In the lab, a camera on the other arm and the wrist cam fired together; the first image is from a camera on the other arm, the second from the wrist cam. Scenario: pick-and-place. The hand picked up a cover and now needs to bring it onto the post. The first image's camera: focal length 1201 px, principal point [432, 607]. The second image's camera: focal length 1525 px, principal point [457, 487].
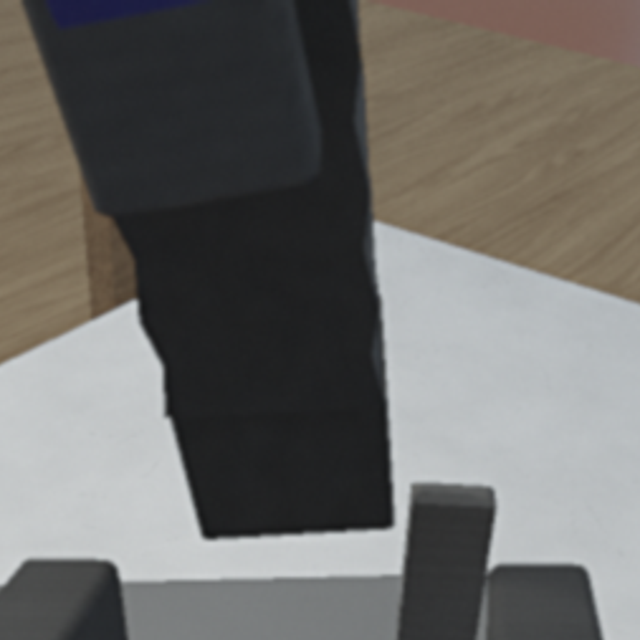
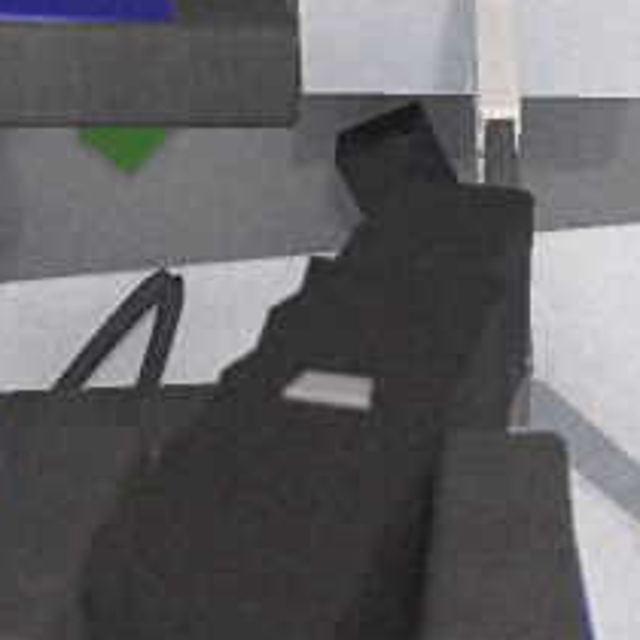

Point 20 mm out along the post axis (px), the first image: [473, 341]
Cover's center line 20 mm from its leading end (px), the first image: [278, 354]

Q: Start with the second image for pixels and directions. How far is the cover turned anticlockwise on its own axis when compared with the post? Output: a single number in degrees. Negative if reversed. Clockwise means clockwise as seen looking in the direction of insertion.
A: 1.5

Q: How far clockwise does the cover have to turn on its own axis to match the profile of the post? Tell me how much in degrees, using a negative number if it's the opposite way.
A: 1.5
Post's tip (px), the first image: [454, 488]

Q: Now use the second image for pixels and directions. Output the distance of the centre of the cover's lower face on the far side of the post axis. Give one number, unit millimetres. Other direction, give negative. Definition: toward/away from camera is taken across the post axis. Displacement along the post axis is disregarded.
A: -19.6

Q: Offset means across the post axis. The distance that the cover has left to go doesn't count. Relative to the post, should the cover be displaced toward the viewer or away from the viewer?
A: Away from the viewer
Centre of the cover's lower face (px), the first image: [298, 486]
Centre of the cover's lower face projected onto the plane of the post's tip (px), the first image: [298, 509]
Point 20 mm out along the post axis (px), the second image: [520, 508]

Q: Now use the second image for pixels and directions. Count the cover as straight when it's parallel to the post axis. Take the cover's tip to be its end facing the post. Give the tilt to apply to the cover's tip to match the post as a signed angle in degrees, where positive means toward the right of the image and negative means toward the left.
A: -13.7°

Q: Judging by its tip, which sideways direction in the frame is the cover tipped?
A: Right
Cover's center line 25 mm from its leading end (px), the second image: [401, 384]

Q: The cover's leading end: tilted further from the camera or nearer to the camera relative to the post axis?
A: Further
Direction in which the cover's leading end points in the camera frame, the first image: [0.02, 0.60, 0.80]
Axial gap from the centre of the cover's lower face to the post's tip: 3.3 mm
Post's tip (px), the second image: [513, 398]
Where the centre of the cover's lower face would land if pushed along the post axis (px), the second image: [460, 261]
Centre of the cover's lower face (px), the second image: [461, 277]

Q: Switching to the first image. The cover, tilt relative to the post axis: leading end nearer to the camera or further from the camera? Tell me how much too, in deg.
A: 14.7 deg further

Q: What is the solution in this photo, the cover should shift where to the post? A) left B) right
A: B

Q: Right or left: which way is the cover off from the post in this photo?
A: It's off to the left.
